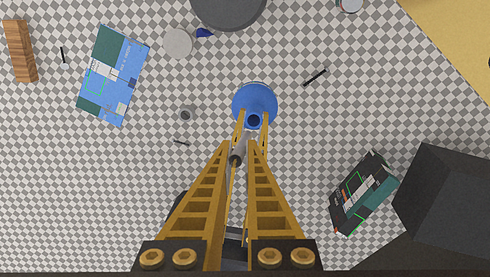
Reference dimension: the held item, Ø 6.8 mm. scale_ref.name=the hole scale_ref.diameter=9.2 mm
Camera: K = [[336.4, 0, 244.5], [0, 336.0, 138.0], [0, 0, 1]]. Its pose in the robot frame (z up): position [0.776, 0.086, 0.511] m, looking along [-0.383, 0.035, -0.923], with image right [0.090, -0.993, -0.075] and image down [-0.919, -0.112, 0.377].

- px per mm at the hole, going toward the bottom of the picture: 1.4
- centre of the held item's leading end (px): (247, 135)

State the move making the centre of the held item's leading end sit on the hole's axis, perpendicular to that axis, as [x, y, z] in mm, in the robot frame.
[8.1, -3.3, -0.9]

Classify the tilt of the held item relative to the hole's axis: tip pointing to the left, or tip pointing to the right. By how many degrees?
2° right

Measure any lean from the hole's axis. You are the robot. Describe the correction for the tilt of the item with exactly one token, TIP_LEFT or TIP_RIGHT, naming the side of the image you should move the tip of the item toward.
TIP_LEFT

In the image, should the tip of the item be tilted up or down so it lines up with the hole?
up

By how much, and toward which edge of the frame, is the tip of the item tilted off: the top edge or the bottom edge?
7° toward the bottom edge

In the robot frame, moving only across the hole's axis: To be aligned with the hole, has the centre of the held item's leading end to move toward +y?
no

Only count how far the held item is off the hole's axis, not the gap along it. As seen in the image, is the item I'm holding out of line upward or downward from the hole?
downward
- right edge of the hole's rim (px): (260, 120)
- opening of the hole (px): (253, 120)
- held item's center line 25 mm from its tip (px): (244, 141)

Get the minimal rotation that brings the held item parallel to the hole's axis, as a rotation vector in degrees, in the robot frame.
[3, -7, 0]

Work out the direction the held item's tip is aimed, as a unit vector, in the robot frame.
[-0.22, -0.03, -0.98]
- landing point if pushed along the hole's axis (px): (248, 130)
